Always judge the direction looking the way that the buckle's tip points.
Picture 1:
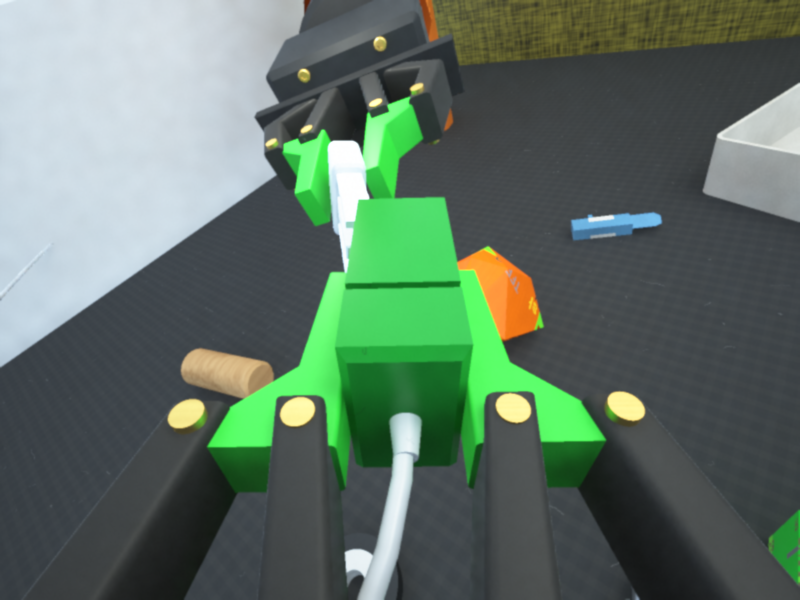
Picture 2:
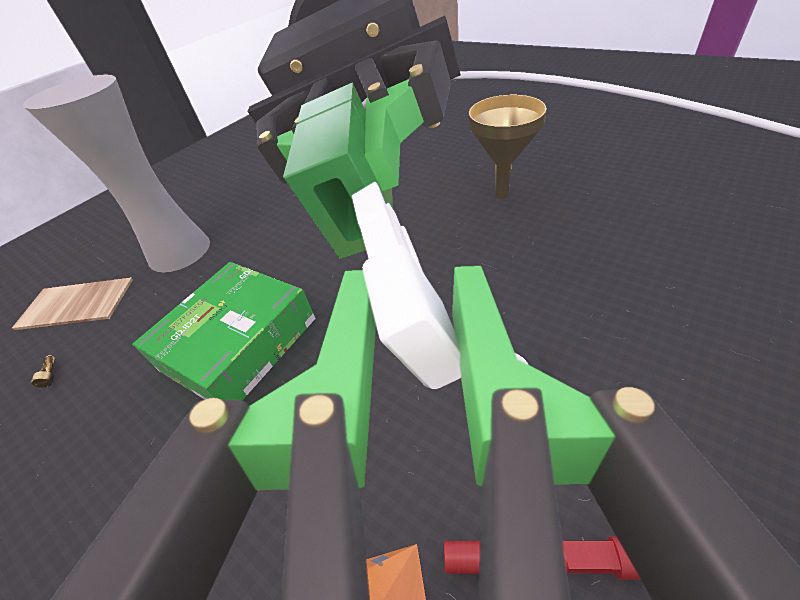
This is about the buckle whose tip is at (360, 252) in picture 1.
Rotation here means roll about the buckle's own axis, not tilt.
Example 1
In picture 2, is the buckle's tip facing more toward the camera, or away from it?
away

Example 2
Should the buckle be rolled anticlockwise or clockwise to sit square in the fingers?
clockwise
